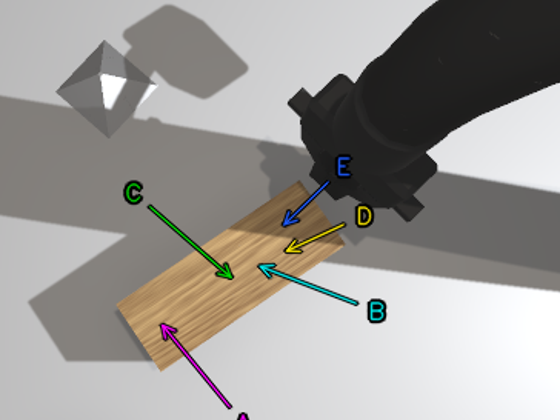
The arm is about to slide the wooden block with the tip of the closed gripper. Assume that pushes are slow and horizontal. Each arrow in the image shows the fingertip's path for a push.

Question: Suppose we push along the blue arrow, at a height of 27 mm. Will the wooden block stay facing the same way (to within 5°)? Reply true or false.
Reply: true
